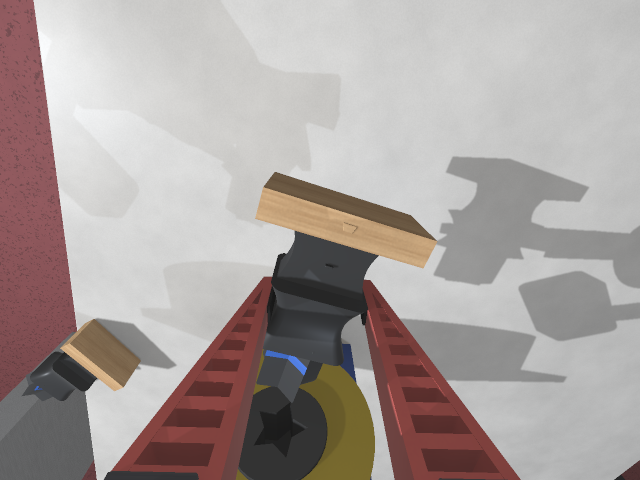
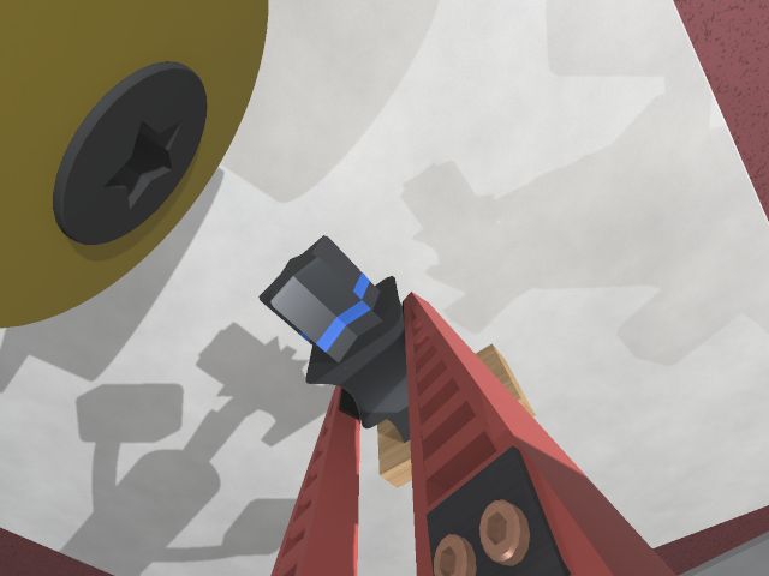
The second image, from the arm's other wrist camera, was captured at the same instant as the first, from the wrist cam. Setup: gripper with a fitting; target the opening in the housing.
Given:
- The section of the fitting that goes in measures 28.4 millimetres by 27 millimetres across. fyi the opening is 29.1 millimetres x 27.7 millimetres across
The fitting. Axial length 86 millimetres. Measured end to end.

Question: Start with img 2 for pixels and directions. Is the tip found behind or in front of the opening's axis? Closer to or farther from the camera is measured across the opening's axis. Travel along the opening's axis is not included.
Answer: in front

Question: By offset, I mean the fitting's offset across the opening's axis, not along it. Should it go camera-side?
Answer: No.

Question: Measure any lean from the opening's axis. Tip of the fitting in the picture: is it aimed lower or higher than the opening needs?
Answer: higher

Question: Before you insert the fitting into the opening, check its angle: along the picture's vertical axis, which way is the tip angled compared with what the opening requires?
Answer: Up

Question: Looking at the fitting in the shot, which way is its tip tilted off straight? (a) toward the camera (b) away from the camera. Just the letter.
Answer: a

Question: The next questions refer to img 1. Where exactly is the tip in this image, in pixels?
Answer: (284, 374)

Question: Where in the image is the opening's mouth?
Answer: (279, 427)

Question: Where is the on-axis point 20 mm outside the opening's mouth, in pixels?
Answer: (279, 403)

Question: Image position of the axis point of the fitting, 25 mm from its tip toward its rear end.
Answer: (300, 333)

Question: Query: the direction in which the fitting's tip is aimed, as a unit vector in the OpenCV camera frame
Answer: [-0.31, 0.88, 0.36]

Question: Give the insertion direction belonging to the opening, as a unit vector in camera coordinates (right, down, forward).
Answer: [-0.04, 0.90, 0.43]

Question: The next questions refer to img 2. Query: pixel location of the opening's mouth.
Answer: (148, 162)

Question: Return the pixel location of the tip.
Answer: (291, 269)

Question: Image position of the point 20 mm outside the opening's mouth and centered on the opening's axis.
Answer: (219, 206)

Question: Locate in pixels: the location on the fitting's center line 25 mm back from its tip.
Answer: (349, 323)

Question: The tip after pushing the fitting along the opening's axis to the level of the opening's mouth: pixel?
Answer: (136, 174)

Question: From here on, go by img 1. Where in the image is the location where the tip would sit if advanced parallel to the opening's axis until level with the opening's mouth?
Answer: (285, 433)
